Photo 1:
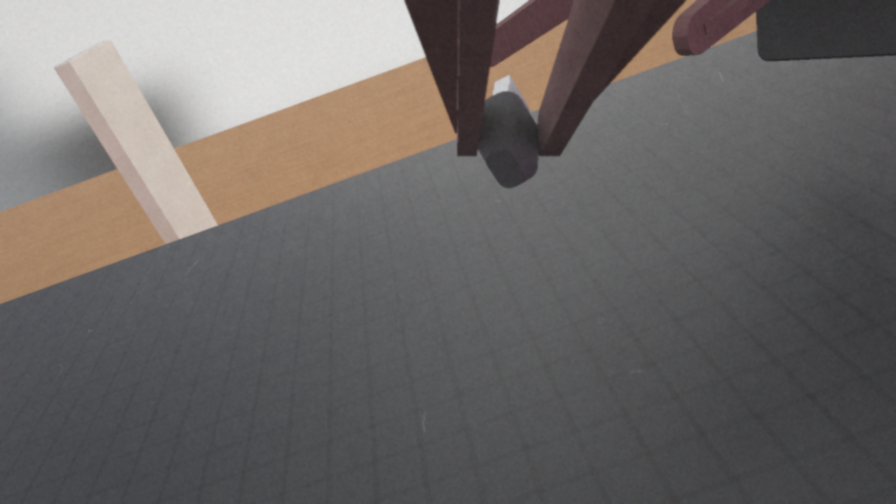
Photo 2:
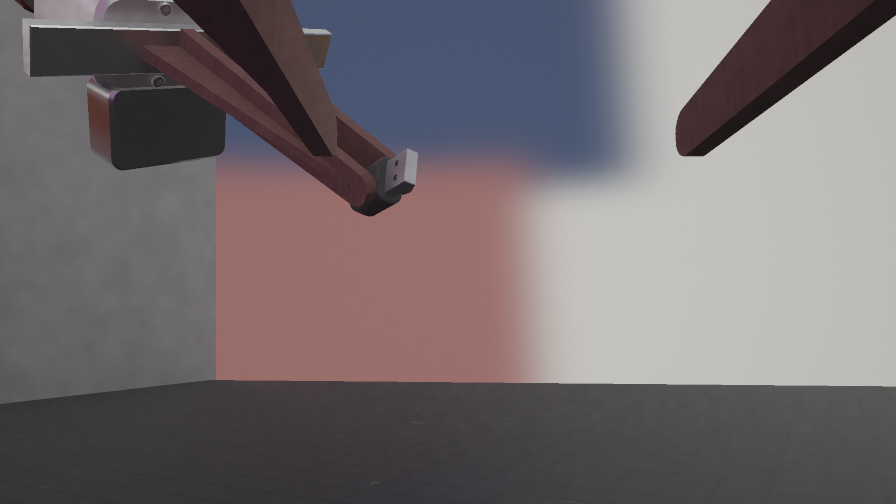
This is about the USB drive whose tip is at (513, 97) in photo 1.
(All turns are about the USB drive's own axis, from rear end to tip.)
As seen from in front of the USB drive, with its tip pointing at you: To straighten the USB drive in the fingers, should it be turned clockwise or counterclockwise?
Counterclockwise

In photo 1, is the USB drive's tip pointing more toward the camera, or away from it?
Away

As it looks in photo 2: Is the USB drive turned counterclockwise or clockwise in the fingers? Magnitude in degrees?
32° clockwise

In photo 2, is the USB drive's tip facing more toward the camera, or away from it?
Toward
